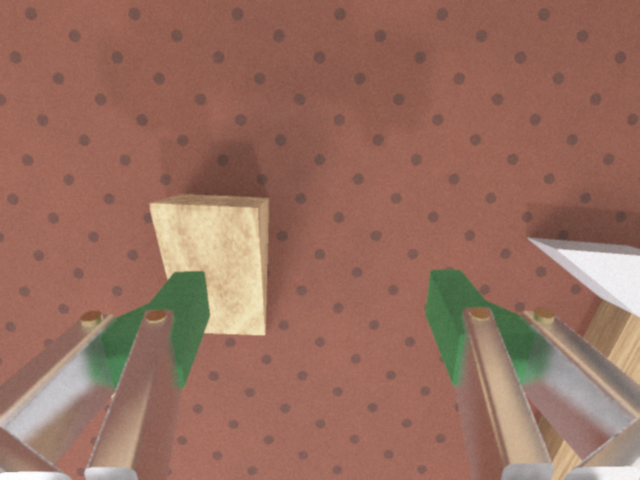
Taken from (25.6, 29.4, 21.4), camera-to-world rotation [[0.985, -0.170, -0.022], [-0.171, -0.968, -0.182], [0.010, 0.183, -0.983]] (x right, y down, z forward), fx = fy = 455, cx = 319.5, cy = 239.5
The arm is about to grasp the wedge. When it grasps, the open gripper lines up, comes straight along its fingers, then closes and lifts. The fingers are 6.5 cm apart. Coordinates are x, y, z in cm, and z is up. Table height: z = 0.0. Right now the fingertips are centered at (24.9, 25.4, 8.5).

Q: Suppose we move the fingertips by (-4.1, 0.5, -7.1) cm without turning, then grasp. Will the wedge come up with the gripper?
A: Yes
